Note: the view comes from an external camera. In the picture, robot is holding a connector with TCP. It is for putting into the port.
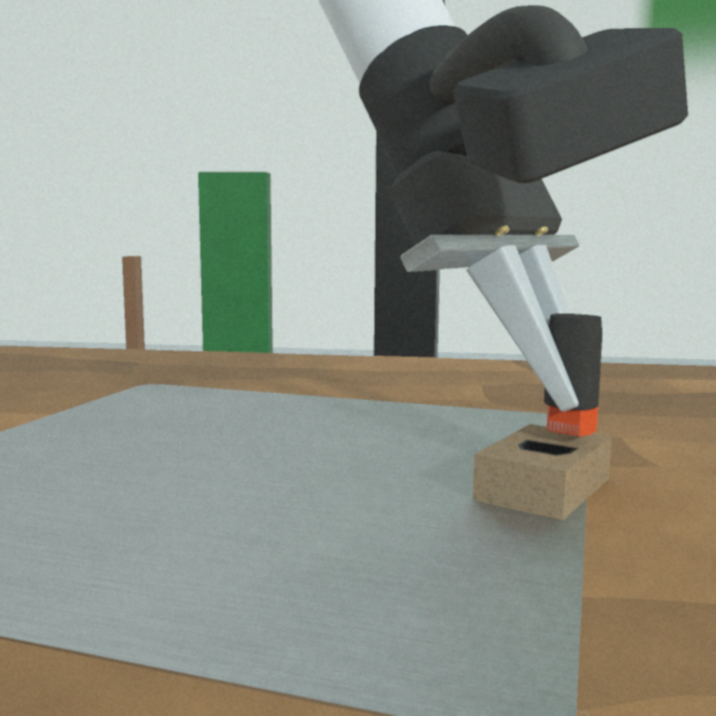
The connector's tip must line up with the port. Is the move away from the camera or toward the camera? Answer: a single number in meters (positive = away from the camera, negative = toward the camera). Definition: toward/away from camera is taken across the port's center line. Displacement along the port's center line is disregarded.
-0.0114
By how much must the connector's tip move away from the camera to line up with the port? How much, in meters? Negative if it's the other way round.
-0.0114
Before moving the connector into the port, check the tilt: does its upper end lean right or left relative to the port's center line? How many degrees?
0°
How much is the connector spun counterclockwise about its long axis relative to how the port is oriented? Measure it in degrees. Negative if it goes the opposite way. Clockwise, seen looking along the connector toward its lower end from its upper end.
-2
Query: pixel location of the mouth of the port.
[545, 448]
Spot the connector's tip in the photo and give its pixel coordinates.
[569, 430]
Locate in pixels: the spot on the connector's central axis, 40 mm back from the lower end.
[575, 321]
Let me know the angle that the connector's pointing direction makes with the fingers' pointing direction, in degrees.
31°
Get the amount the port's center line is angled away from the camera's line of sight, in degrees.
74°
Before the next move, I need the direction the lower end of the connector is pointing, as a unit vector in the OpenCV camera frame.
[-0.01, 0.99, 0.17]
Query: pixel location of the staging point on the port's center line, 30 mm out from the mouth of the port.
[549, 364]
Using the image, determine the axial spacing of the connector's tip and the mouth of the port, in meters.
0.0039 m
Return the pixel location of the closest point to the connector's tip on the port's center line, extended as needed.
[546, 437]
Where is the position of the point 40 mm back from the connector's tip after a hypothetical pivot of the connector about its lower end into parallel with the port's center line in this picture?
[575, 321]
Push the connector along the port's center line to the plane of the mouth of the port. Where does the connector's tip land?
[568, 441]
